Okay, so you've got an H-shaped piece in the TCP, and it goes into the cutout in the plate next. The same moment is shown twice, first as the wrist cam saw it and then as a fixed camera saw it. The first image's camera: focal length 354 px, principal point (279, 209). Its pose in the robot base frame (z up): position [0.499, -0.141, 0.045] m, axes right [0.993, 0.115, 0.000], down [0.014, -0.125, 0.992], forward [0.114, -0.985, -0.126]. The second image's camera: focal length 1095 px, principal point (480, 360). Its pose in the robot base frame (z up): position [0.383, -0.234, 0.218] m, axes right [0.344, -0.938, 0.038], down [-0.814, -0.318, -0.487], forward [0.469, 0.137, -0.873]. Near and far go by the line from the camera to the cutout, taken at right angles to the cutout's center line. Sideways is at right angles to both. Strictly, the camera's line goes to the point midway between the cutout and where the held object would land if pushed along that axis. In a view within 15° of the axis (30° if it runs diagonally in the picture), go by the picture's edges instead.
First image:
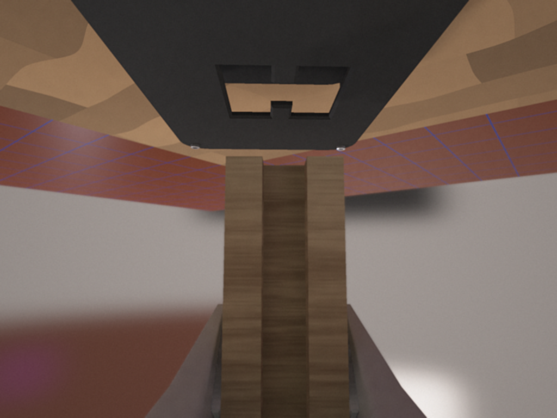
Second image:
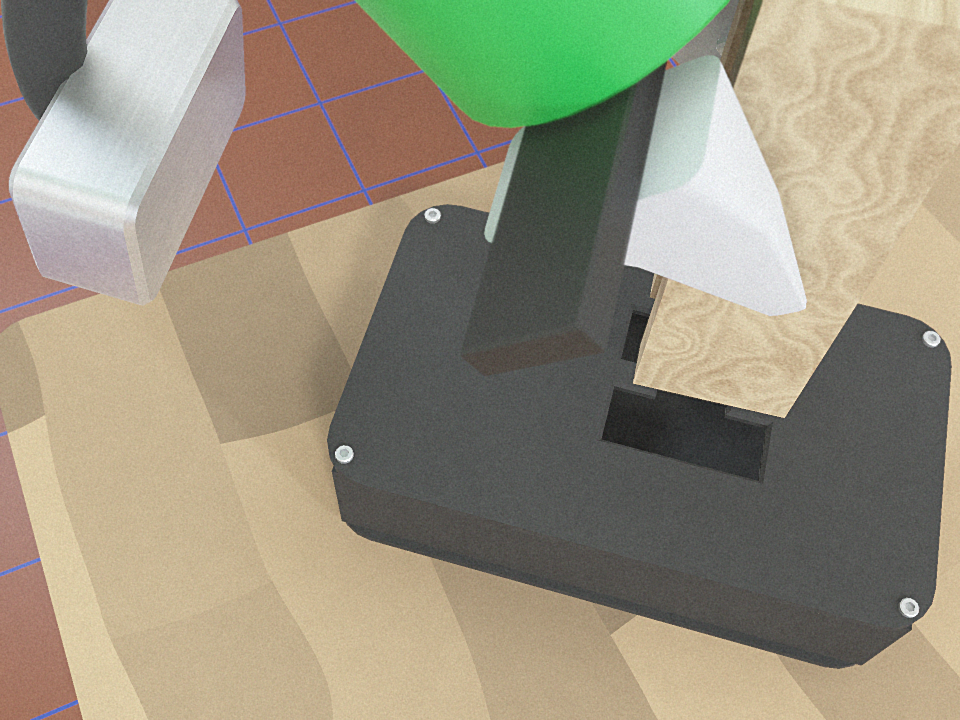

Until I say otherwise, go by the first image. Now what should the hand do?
It's lined up and straight, so push it straight in.
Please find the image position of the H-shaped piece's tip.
(283, 170)
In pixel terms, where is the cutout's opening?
(282, 96)
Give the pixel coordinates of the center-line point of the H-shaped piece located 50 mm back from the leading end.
(284, 336)
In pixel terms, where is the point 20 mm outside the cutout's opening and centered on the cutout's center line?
(282, 157)
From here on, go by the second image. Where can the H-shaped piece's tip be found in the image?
(718, 336)
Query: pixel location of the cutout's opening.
(694, 390)
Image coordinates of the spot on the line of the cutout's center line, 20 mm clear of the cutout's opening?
(713, 347)
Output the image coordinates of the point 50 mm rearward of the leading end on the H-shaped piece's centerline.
(783, 190)
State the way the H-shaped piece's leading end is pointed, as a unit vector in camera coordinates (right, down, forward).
[-0.04, 0.49, 0.87]
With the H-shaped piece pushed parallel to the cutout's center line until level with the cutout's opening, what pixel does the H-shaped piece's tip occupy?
(694, 388)
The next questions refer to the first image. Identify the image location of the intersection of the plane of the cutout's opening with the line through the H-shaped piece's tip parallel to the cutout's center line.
(283, 96)
